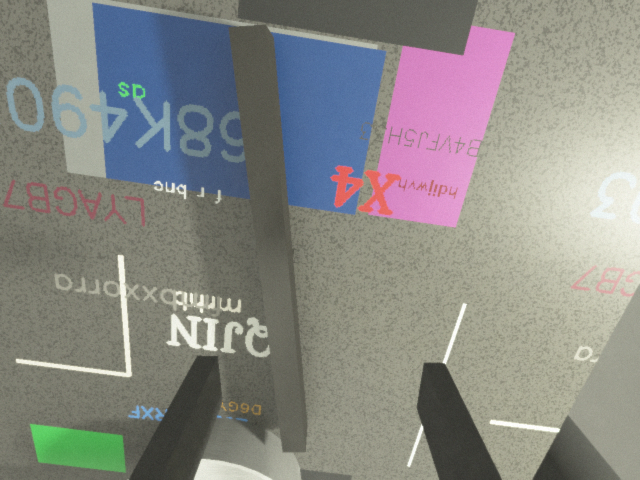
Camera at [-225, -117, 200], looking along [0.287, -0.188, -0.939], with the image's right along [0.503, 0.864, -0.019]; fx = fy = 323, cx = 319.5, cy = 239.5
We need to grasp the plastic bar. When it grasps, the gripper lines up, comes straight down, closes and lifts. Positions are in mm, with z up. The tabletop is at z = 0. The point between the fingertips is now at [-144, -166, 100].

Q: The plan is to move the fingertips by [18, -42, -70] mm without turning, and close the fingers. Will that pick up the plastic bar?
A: No
